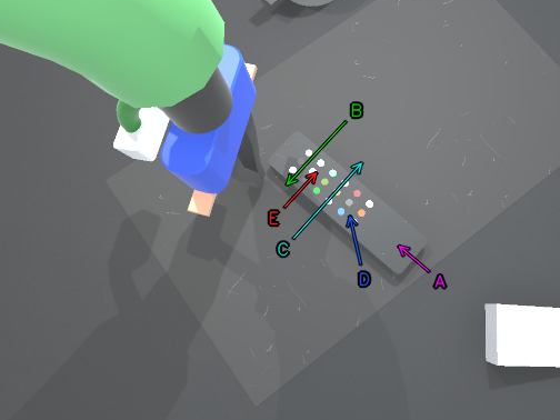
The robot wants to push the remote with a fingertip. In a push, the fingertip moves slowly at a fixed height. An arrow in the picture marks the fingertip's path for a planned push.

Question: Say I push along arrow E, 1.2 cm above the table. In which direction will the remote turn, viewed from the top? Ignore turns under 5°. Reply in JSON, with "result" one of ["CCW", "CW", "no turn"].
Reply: {"result": "CW"}
